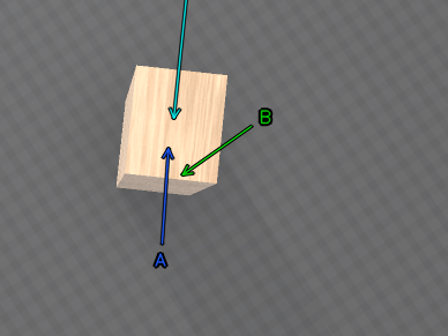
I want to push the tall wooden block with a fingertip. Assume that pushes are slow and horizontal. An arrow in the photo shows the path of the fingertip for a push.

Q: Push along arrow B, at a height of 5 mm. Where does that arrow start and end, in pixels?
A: From [251, 126] to [182, 174]

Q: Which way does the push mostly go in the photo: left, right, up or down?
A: left

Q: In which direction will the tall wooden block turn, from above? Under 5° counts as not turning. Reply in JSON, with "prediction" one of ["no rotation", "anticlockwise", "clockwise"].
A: {"prediction": "clockwise"}
